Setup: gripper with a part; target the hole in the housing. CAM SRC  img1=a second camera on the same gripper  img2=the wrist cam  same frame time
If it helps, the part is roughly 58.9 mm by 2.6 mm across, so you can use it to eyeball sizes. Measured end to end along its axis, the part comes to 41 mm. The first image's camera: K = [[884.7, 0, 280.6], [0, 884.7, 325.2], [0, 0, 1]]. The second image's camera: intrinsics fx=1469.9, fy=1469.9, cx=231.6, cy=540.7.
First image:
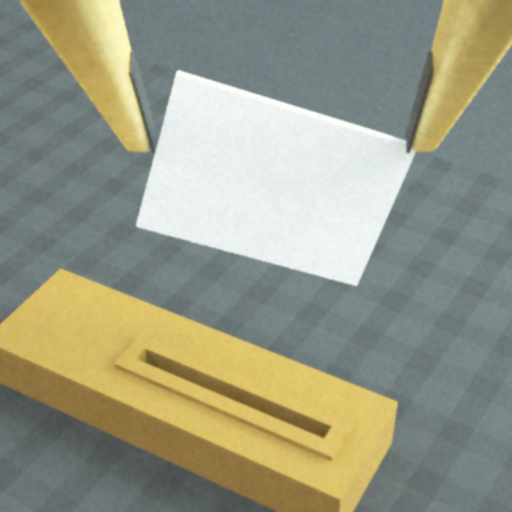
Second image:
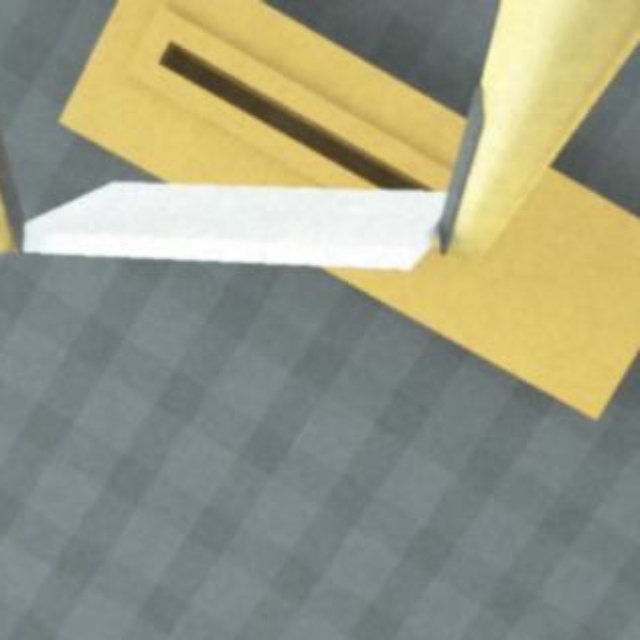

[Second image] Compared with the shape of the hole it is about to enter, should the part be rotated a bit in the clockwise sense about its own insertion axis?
Yes
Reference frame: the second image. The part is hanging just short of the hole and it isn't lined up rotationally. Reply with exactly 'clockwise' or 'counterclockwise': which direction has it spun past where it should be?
counterclockwise
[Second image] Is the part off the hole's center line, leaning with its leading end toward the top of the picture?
yes
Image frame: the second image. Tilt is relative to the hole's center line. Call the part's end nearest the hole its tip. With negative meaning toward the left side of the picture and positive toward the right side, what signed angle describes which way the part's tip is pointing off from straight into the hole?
+18°
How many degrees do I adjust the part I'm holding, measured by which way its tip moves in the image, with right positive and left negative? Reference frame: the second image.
-18°
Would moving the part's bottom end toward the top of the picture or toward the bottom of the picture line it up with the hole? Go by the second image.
up
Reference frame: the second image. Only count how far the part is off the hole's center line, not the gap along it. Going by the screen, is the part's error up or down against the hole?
The error is down on the screen.
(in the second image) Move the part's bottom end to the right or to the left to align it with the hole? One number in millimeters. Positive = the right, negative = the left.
6
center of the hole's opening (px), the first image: [230, 391]
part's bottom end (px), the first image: [249, 254]
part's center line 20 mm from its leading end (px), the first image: [273, 187]
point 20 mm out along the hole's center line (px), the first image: [227, 341]
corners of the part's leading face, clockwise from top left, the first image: [137, 222], [355, 280], [356, 286], [136, 227]
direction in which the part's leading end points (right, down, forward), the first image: [-0.31, 0.79, 0.53]
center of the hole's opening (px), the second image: [308, 133]
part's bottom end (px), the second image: [282, 195]
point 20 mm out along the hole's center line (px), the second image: [313, 128]
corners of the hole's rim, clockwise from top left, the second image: [169, 39], [455, 201], [442, 224], [157, 63]
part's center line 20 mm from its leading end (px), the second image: [245, 220]
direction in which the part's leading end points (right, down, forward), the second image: [0.31, -0.39, 0.87]
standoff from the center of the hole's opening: 40 mm
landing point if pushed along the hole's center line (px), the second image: [275, 195]
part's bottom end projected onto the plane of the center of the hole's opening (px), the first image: [252, 361]
